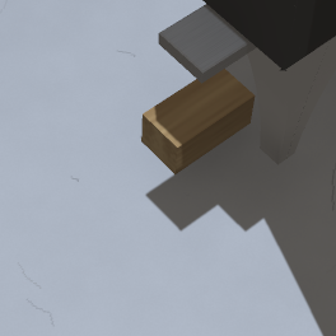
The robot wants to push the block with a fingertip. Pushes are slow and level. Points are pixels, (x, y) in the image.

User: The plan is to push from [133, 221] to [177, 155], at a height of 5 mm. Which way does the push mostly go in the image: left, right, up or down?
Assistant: up

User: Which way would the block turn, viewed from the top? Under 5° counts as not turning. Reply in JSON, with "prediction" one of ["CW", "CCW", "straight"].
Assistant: {"prediction": "straight"}
